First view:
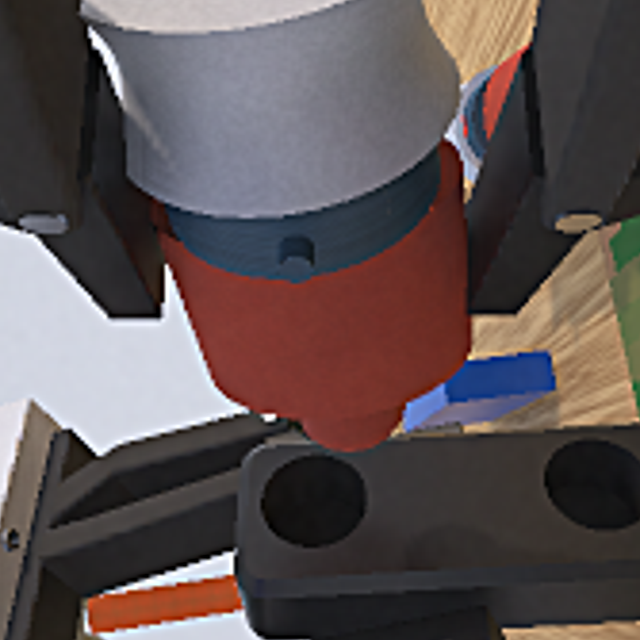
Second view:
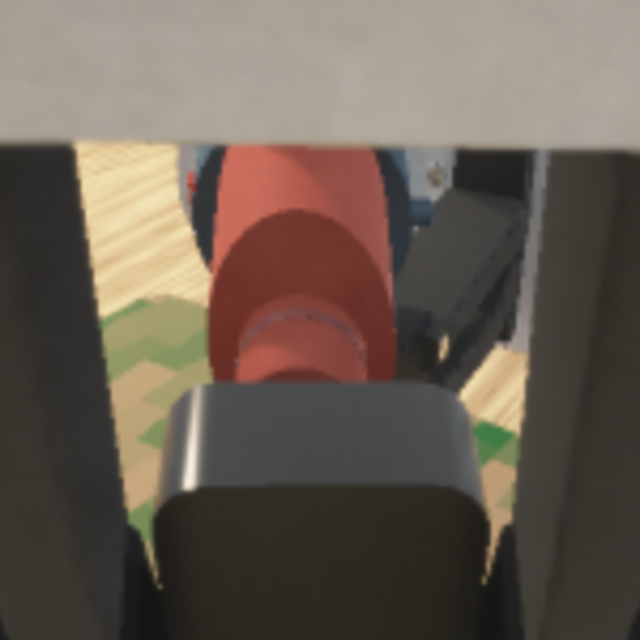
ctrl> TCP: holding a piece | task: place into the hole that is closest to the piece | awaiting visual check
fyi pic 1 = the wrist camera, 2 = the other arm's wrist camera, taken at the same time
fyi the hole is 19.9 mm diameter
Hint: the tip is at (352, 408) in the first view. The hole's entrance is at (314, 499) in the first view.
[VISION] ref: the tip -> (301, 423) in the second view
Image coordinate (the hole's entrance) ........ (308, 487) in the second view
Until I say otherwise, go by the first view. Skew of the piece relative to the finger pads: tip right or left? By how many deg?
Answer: 9° right
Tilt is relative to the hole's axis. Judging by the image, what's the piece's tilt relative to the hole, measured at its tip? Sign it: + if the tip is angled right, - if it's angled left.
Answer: 5°
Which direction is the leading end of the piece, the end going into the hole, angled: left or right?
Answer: right
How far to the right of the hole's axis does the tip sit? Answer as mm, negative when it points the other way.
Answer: +8.5
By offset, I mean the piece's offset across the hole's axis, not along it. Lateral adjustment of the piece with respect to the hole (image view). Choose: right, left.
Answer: Left
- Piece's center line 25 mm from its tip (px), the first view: (331, 307)
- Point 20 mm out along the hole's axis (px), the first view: (305, 436)
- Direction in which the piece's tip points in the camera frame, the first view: [0.12, 0.70, 0.71]
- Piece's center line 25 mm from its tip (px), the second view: (302, 315)
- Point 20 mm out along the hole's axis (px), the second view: (307, 390)
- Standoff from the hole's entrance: 25.7 mm
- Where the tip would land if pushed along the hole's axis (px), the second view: (301, 545)
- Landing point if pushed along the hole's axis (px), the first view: (359, 492)
